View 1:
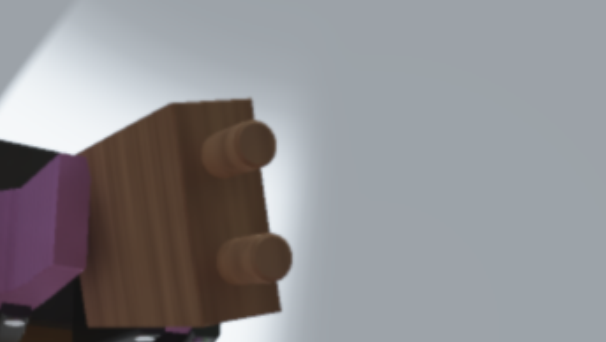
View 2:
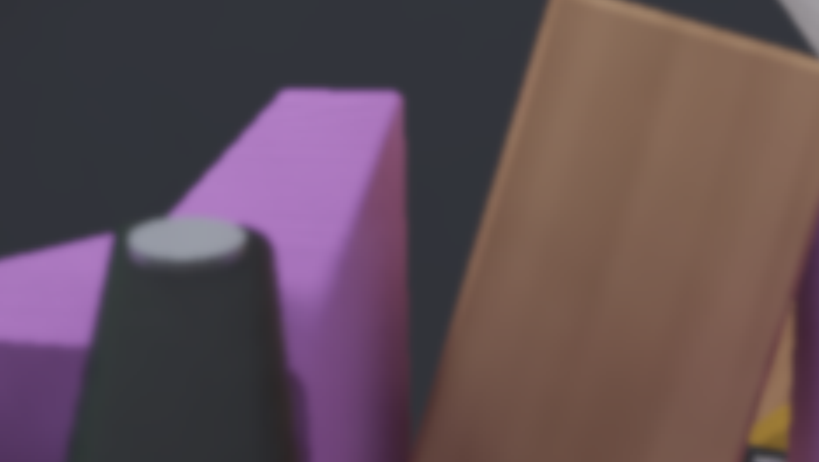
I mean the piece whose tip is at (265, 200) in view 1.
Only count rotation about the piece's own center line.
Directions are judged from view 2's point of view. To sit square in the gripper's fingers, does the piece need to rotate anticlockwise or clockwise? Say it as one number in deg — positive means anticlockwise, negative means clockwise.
+16.5
